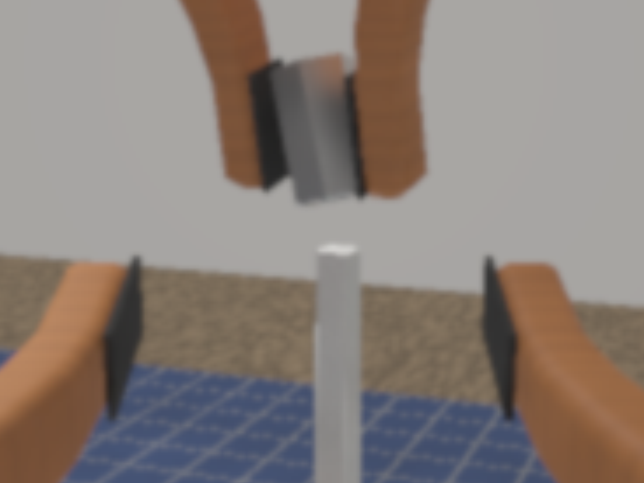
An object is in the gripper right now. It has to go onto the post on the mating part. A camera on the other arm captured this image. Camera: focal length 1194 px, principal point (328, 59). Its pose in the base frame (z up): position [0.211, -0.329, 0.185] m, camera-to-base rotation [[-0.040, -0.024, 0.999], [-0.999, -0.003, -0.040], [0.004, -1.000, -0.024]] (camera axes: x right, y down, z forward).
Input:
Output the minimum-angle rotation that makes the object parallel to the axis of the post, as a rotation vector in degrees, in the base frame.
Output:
[11, -11, 0]

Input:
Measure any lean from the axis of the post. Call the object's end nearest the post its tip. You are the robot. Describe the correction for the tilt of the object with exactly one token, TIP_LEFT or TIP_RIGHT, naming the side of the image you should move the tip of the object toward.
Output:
TIP_LEFT

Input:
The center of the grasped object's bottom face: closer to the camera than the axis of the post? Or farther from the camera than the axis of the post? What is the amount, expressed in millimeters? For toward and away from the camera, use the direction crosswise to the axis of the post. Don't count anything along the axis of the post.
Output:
Can't tell exactly from this view: probably between 33.0 mm closer and 18.0 mm closer. I'd look again from closer, or from another side.

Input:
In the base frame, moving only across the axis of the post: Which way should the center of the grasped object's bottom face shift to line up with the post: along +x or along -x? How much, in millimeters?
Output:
Can't tell exactly from this view: probably between 21.0 mm +x and 36.0 mm +x. A closer look or another angle would help.

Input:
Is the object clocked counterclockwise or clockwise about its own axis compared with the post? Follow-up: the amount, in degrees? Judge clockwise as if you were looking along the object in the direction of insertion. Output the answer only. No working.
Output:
Clockwise, 18.3 deg

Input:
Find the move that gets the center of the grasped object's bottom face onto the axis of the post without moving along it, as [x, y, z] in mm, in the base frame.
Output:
[24.2, -1.3, 0.0]

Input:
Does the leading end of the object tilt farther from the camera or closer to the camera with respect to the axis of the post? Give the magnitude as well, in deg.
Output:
Closer, 10.5 deg

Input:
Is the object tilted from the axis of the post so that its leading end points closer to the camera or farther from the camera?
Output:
Closer

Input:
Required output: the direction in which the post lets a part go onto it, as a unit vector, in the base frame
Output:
[0.00, 0.00, -1.00]

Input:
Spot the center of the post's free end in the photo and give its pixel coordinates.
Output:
(338, 249)

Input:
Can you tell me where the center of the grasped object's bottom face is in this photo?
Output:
(338, 198)

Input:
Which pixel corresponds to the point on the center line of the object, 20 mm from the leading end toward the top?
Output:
(314, 78)

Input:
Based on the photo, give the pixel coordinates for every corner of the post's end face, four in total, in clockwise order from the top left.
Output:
(315, 250), (331, 245), (362, 248), (346, 253)

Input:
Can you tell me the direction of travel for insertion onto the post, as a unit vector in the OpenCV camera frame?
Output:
[0.00, 1.00, 0.02]

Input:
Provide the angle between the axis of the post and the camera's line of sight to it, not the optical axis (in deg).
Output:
79.6 deg

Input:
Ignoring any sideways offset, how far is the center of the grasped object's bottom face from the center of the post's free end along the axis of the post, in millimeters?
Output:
12.7 mm

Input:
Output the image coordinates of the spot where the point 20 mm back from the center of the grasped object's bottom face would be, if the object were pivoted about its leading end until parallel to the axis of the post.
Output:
(338, 74)

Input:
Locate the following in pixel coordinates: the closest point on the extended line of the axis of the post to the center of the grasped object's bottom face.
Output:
(339, 180)

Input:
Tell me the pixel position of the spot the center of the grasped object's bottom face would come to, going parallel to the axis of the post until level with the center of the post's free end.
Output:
(338, 277)
